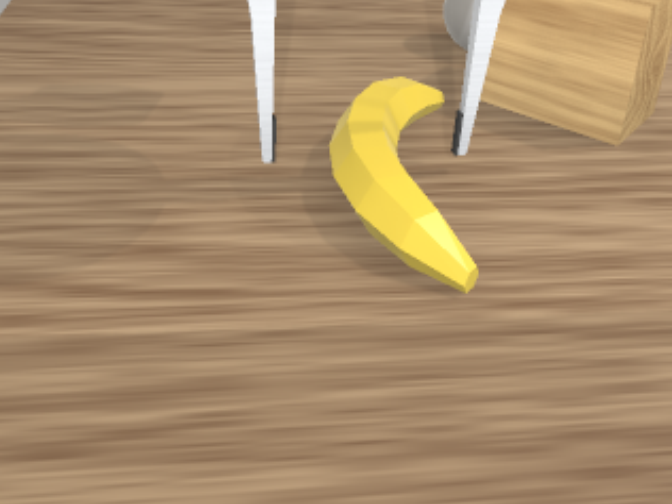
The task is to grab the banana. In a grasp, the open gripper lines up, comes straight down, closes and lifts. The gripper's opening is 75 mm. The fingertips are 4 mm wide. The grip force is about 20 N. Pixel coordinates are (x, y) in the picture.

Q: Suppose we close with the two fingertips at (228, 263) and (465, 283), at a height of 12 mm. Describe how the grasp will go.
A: The fingers miss it, and close on air.
